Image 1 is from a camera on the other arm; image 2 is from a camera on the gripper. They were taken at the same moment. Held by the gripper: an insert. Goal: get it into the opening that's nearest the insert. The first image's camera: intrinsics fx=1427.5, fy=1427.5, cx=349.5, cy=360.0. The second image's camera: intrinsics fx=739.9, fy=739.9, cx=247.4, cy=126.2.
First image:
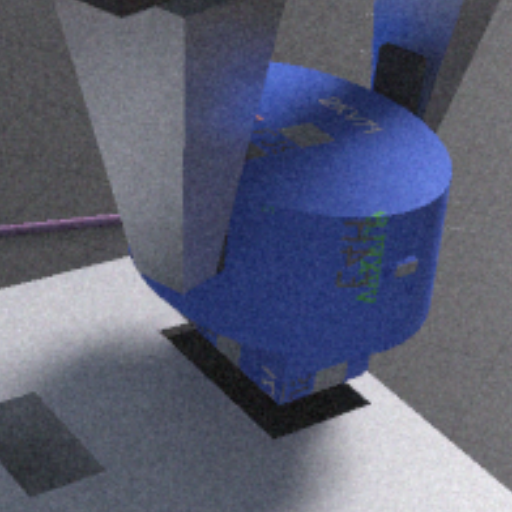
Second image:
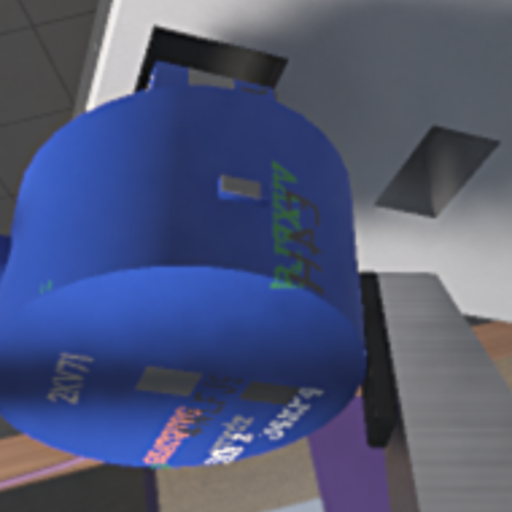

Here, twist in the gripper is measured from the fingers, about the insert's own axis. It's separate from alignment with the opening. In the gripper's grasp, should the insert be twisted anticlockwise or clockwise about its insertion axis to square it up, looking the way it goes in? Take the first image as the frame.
Anticlockwise
